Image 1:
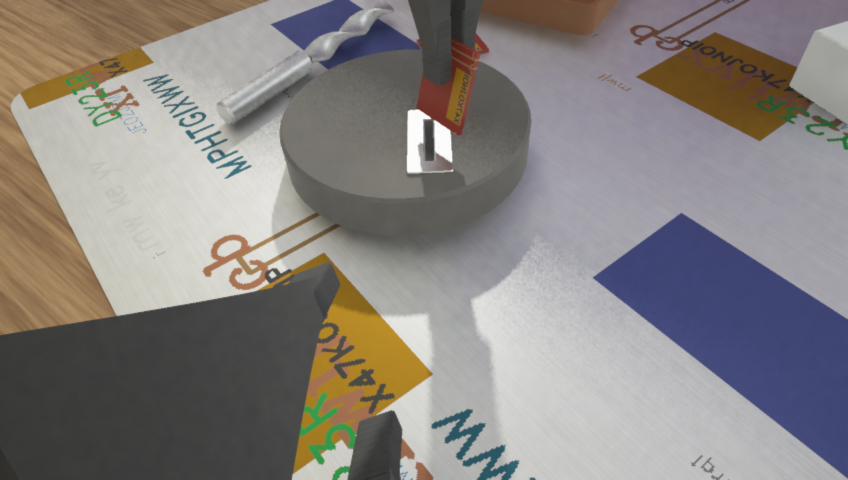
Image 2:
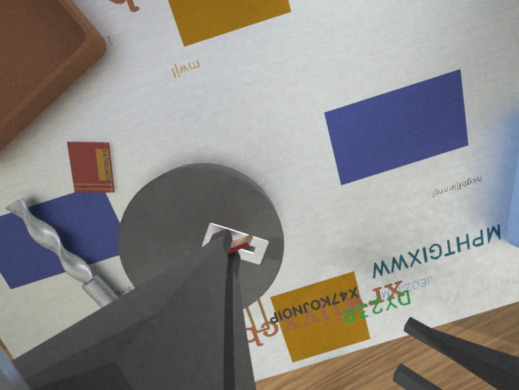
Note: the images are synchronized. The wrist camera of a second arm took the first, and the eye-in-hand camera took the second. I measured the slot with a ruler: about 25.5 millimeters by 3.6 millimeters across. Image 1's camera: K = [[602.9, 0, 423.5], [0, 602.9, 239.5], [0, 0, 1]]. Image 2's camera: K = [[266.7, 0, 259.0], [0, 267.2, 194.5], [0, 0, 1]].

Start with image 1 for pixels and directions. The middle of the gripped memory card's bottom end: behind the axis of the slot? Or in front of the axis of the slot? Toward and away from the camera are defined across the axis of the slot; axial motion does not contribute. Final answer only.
behind
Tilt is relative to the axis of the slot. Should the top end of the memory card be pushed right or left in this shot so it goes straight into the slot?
Left.
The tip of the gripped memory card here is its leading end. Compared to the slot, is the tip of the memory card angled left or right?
Left.
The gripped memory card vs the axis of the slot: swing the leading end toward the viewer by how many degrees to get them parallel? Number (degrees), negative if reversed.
-10.2
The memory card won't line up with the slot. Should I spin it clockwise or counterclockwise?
Spin it 40.7° clockwise.
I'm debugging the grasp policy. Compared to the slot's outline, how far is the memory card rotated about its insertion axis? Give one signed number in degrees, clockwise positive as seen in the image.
-40.7°
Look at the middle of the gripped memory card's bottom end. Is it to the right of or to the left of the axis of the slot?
right
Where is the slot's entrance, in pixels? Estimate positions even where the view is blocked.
(429, 138)
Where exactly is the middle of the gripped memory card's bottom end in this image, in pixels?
(438, 121)
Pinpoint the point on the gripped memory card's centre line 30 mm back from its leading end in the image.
(453, 46)
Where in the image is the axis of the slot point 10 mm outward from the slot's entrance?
(428, 117)
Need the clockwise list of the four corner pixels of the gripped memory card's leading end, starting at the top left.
(416, 108), (420, 107), (461, 135), (457, 136)
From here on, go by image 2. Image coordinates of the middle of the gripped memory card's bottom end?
(233, 242)
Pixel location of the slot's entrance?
(235, 244)
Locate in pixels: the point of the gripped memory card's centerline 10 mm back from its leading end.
(231, 245)
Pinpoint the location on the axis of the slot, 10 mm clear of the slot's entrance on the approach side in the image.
(235, 251)
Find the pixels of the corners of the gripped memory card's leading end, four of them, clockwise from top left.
(214, 247), (251, 233), (253, 237), (215, 251)
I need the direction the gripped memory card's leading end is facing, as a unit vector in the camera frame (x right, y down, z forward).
[0.03, 0.02, 1.00]
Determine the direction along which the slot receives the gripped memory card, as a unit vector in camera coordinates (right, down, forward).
[-0.06, -0.24, 0.97]
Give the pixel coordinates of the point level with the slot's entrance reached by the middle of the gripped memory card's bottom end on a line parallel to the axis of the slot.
(234, 238)
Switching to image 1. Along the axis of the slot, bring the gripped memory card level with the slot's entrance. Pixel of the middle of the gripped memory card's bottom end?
(438, 134)
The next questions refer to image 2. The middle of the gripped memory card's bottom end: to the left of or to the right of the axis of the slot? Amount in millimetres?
left, 1 mm
